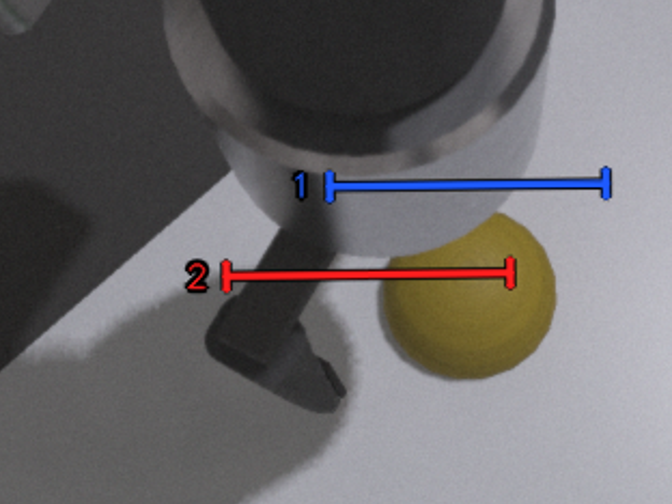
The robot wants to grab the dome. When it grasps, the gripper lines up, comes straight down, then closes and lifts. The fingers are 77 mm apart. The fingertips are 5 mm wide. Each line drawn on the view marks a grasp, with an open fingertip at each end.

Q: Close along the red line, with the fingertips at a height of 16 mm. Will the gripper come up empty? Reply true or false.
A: true
